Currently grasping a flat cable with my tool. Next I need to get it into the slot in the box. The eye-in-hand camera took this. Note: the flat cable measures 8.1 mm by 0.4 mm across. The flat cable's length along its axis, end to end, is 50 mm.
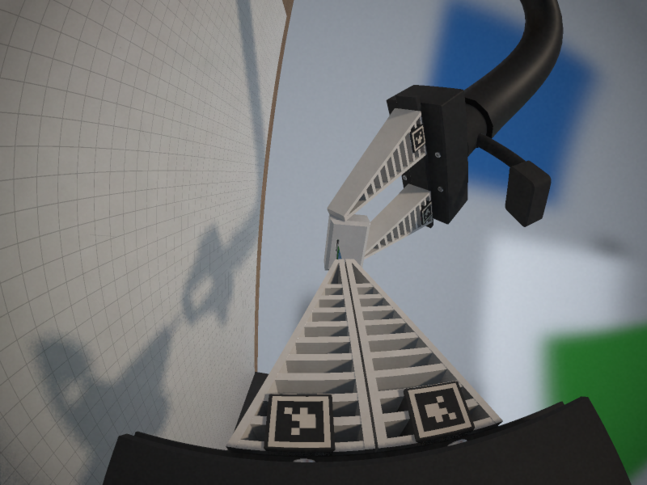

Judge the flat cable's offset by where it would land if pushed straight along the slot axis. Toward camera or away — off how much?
1.3 mm toward the camera.
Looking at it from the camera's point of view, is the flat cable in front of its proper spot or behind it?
front
